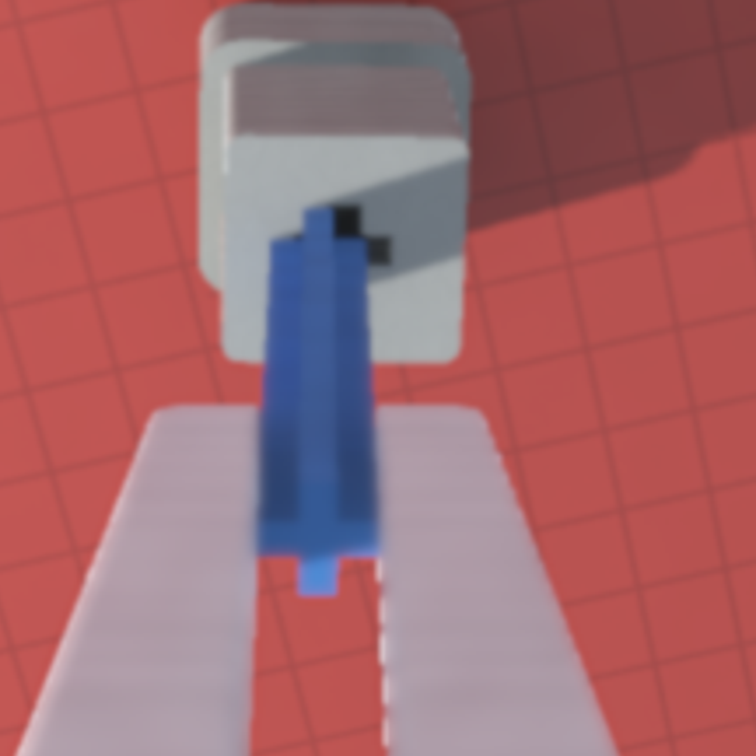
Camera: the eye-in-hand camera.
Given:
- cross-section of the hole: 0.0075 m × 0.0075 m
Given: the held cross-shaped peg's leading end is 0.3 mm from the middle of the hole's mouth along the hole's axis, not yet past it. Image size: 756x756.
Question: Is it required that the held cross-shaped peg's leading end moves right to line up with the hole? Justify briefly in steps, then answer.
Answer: Tip at [317, 253], hole at [344, 251]
Gap along the axis ≈ 0.3 mm
Pushed straight in, it lands at [317, 252]
Its miss has a component of 26.4 px left
Scale that way ≈ 13.06 px/mm
Offset = 26.4 / 13.06 = 2.0 mm
Answer: Yes
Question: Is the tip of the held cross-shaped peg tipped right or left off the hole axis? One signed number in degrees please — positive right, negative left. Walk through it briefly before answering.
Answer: Tip at [317, 253]
30 mm back along its center line: [317, 414]
If it were straight, that would be at [334, 415]
The difference has a component of 16.8 px left
At about 15.37 px/mm, that's 16.8 / 15.37 = 1.1 mm
Its tail end leans asin(1.1 / 30) = 2° that way, so its tip points right
Answer: 2
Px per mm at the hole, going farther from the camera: 12.2
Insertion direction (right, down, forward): [-0.04, -0.32, 0.95]
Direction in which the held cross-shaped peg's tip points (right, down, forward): [0.00, -0.32, 0.95]
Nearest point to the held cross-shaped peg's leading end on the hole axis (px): [344, 252]
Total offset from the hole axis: 2.0 mm
